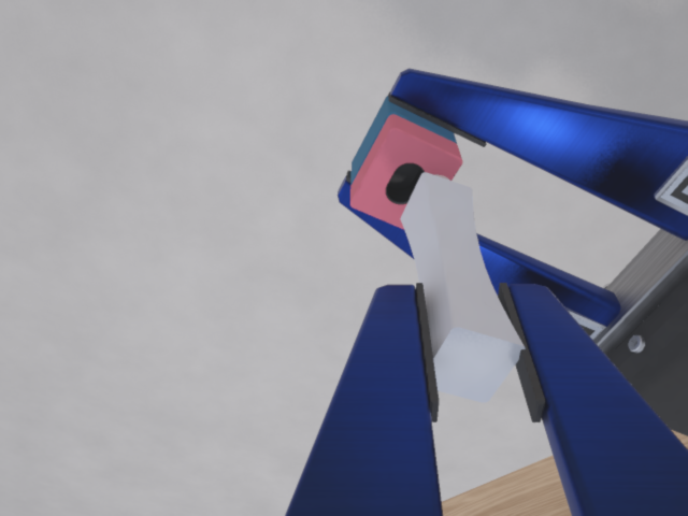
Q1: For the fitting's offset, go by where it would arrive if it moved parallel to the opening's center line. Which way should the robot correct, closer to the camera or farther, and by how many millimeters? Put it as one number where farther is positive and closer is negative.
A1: -2.1 mm
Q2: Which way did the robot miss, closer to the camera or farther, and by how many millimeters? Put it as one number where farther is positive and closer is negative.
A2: +2.1 mm
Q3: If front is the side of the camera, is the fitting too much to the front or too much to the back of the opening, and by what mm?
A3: Too much to the back, 2.1 mm.
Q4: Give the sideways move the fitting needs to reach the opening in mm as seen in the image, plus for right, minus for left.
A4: -6.0 mm
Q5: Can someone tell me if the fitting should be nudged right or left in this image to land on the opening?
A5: It should be nudged left.
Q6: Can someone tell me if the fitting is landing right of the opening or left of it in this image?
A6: It's landing right of it.
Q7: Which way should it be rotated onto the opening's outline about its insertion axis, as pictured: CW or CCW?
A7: CW
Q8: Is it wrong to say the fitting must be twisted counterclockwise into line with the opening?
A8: Yes
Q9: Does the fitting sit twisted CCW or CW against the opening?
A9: It sits twisted 6° CCW.
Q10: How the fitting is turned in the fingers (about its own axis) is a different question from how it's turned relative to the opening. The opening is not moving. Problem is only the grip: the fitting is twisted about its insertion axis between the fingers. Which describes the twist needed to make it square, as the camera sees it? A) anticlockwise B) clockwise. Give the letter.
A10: A
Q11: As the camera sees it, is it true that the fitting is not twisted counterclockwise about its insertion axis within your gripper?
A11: Yes
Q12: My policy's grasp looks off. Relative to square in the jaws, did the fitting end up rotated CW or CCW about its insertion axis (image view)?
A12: CW
